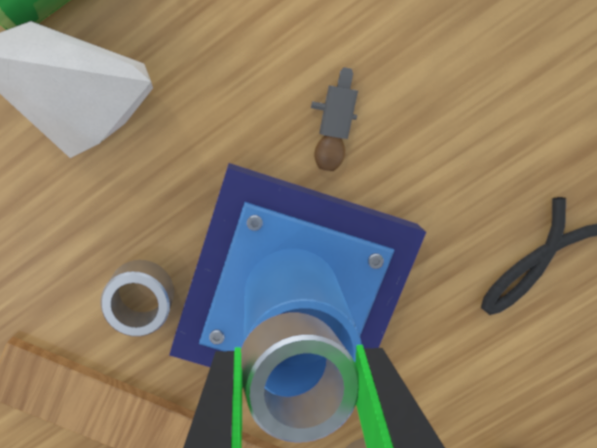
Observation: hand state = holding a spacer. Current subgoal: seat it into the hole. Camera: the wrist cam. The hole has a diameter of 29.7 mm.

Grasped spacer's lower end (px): [290, 362]
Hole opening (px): [302, 355]
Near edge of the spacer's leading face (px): [282, 313]
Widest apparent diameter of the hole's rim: 101 px
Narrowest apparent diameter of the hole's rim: 92 px
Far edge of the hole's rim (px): [310, 400]
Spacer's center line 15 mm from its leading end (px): [302, 388]
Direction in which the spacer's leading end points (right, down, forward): [-0.13, -0.25, 0.96]
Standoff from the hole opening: 29 mm
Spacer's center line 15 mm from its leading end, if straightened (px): [294, 391]
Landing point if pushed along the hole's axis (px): [284, 319]

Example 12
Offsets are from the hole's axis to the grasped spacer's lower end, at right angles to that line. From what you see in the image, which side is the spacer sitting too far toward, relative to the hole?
The left

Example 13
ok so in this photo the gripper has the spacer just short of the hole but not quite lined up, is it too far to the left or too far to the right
too far to the left

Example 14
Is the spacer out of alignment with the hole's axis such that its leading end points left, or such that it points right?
Left

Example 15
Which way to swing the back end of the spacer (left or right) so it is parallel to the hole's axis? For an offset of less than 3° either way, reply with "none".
Left

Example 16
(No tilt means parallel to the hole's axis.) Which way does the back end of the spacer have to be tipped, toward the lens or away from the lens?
Away from the lens

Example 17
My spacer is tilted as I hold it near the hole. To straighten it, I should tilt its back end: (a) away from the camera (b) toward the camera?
a

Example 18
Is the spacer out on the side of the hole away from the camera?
No
